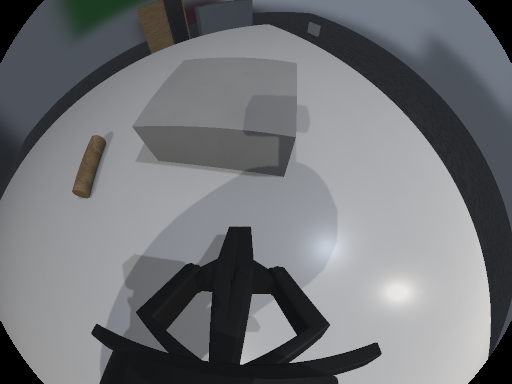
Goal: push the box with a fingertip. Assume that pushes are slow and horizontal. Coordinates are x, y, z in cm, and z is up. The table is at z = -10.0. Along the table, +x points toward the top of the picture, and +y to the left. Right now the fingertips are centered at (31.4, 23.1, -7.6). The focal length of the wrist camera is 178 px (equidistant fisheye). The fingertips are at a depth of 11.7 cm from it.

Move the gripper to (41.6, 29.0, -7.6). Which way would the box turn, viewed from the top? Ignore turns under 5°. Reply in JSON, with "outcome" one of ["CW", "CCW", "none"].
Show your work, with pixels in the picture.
The push goes from (240, 233) to (184, 123).
In the picture, it goes mostly up.
The center of mass is at (225, 105).
The push's line passes left of the center of mass.
Pushing up, left of the center of mass, turns it clockwise.
Answer: {"outcome": "CW"}
